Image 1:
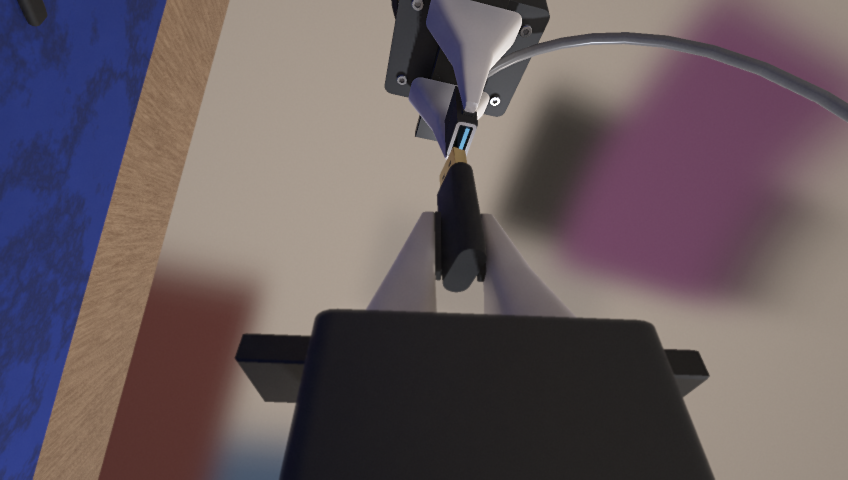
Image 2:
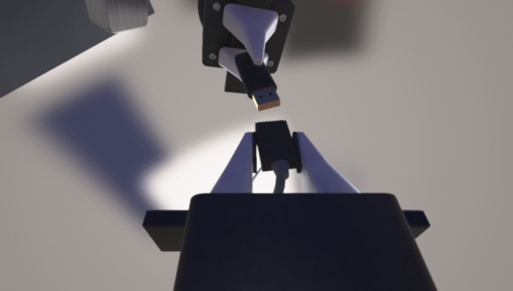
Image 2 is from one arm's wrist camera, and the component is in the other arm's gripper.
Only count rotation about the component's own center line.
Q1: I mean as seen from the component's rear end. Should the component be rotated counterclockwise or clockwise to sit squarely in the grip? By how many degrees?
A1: Counterclockwise, 19°

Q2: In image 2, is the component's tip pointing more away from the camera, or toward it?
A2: Toward

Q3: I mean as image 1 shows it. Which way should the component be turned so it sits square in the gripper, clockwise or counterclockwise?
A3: Counterclockwise

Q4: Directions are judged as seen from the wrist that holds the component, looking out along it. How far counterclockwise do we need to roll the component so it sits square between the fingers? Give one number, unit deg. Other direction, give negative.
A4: 19

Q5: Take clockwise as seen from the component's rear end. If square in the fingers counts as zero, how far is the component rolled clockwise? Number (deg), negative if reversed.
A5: 19
